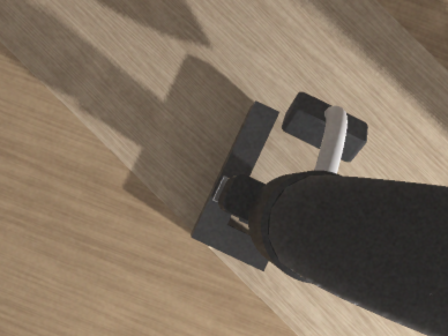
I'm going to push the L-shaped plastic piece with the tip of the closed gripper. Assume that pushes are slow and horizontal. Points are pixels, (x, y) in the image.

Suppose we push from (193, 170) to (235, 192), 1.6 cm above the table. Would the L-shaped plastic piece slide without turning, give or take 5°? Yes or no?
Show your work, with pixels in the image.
In the image, it goes mostly right.
The center of mass is at (236, 193).
The push's line passes through the center of mass.
Pushing right, through the center of mass, slides it with almost no turn.
Answer: Yes
